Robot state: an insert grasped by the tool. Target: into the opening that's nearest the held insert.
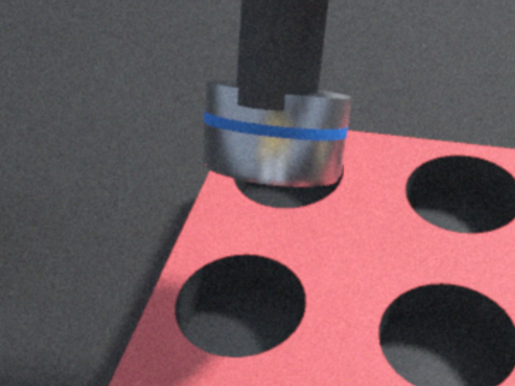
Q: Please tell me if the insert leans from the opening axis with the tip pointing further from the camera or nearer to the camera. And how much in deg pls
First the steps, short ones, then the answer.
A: If it were straight, the insert would be seen about 51° from end-on
It's seen about 80° from end-on
Its rear end leans 80 - 51 = 29° further from the camera, so its tip points nearer to the camera
Answer: nearer, 29°

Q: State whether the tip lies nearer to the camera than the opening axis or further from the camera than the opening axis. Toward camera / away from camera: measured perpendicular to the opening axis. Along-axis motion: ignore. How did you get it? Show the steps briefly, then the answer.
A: Tip at (272, 171), opening at (240, 302)
Gap along the axis ≈ 33.8 mm
Pushed straight in, it lands at (280, 271)
Its miss has a component of 26.4 px further from the camera
Scale that way ≈ 2.86 px/mm
Offset = 26.4 / 2.86 = 9.2 mm
Answer: further
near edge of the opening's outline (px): (246, 357)
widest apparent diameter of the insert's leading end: 131 px
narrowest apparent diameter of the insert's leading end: 24 px
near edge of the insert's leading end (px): (284, 185)
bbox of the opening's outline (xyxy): [174, 254, 306, 357]
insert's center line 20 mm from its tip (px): (280, 75)
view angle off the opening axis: 39°
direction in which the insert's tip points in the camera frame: [-0.11, 0.90, 0.42]
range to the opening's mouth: 15.9 cm
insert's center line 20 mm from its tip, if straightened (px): (265, 91)
